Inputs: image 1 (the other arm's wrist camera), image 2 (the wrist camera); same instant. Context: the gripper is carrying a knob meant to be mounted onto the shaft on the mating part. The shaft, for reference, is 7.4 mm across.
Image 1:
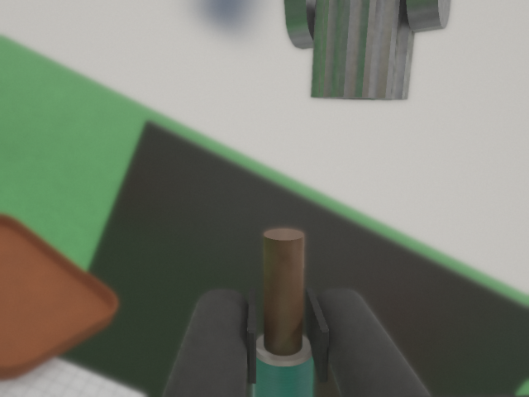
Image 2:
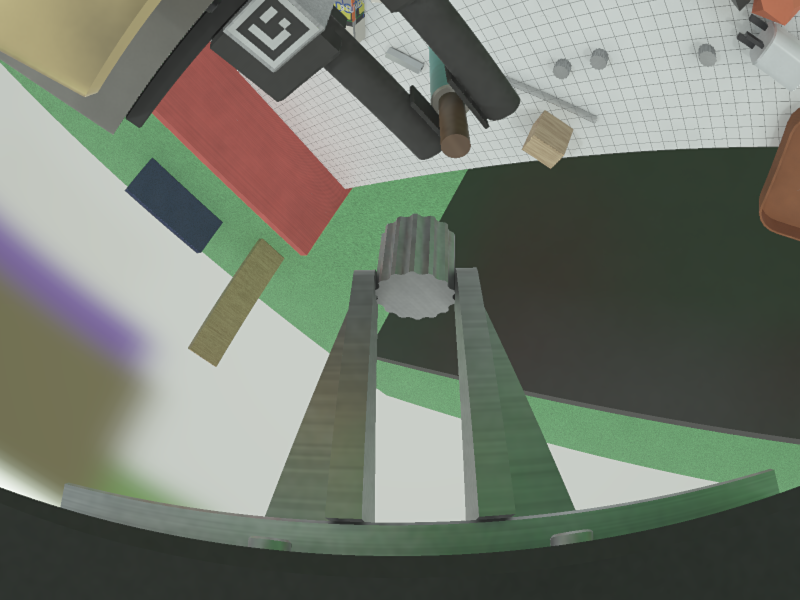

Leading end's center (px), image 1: x=357, y=98
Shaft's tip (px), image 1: x=283, y=233
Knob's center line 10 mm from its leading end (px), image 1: x=362, y=37
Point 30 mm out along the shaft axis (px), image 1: x=285, y=58
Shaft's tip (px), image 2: x=455, y=146
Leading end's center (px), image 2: x=418, y=240
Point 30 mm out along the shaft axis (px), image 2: x=463, y=233
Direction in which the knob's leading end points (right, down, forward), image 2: [0.05, -0.81, 0.58]
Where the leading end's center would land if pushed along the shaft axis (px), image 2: x=418, y=174
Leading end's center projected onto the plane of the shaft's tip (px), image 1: x=351, y=230
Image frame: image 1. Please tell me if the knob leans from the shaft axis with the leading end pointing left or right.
Left
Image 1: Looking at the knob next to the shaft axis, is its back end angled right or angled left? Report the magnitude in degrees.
2° right
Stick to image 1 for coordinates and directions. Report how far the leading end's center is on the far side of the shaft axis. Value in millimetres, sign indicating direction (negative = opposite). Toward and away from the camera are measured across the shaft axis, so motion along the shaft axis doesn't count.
3.9
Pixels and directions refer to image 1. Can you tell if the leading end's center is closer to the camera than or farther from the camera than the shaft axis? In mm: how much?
3.9 mm farther
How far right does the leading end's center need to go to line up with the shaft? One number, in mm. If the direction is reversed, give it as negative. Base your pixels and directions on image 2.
9.6
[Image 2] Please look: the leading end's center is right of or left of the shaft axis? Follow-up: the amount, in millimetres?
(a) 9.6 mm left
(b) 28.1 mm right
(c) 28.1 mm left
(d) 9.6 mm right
a
